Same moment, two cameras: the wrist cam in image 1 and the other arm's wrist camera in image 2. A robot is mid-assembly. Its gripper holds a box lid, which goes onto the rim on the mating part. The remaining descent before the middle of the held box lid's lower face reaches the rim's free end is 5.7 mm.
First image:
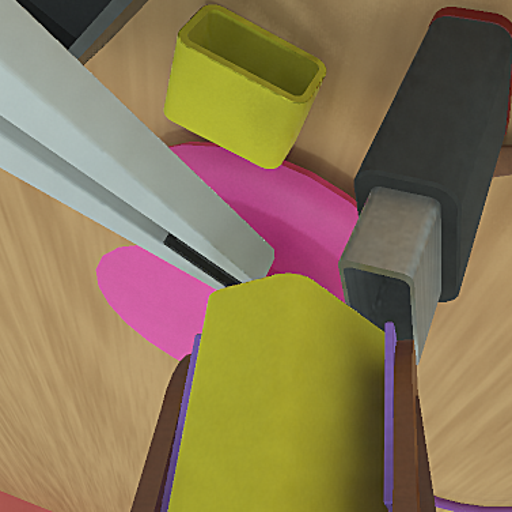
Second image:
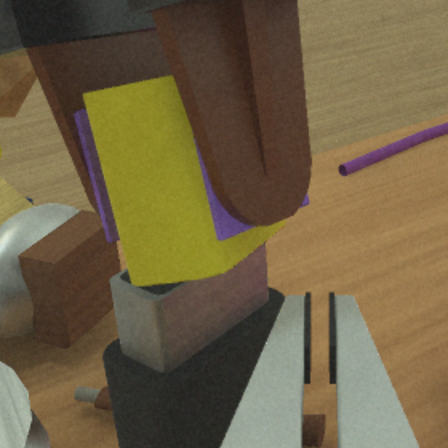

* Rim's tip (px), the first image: (381, 317)
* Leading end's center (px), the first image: (311, 322)
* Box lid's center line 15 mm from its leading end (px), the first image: (303, 418)
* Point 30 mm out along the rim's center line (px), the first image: (310, 505)
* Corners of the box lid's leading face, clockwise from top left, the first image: (196, 293), (297, 267), (405, 345), (321, 363)
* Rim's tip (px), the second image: (191, 255)
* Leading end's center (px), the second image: (215, 252)
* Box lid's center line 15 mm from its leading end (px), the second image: (196, 169)
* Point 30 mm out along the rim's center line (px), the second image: (174, 105)
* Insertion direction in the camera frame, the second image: [0.02, 0.87, 0.49]
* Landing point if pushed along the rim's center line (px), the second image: (217, 279)
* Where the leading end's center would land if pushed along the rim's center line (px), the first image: (324, 292)
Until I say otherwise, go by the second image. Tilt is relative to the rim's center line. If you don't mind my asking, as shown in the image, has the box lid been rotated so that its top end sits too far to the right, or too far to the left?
Its top end sits 7.3° too far to the left.
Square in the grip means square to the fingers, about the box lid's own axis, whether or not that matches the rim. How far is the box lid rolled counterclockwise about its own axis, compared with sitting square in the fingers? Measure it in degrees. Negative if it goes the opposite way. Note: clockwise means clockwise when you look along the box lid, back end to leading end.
22.1
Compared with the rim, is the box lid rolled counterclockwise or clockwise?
Counterclockwise
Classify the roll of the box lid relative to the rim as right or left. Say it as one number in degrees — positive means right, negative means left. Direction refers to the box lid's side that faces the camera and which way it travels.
22.1
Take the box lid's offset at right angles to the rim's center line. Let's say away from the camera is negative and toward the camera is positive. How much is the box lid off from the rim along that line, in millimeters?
+9.8 mm
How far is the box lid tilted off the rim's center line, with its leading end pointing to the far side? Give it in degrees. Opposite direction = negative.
-18.2
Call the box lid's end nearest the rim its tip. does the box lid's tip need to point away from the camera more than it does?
yes
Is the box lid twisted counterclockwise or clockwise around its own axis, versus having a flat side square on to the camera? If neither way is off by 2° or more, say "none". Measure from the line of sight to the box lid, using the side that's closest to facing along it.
Clockwise
